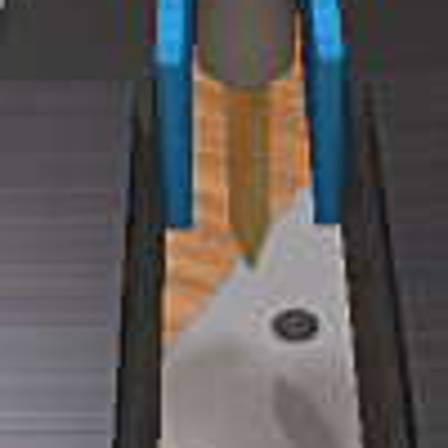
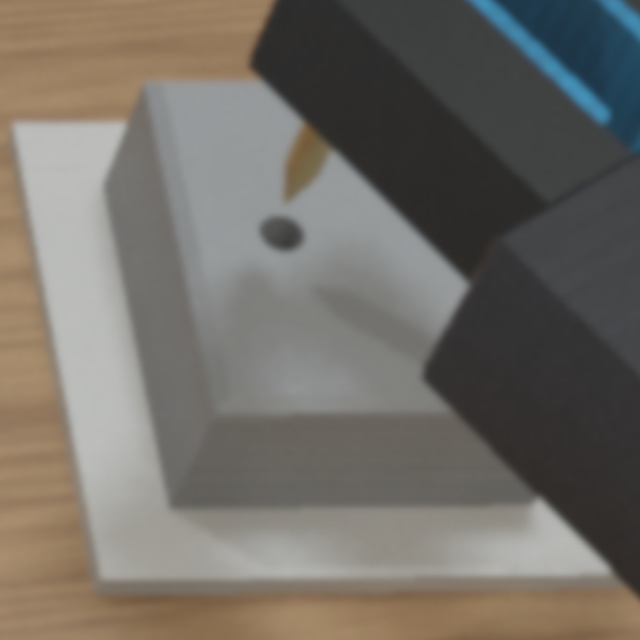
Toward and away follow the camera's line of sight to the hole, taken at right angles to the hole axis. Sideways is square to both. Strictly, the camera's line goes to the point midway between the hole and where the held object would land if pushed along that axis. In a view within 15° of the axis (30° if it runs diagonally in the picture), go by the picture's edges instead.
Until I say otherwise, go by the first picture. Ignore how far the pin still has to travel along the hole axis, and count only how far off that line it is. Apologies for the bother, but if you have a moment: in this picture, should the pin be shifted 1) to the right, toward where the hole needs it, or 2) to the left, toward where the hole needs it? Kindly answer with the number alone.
1
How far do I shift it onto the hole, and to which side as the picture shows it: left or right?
5 mm to the right
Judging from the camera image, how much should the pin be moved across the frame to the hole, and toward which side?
5 mm toward the right
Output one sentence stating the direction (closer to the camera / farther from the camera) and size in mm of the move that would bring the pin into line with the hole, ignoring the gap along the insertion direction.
Move it 2 mm farther from the camera.
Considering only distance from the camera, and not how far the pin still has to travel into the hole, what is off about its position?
It is too close to the camera
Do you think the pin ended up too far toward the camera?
Yes
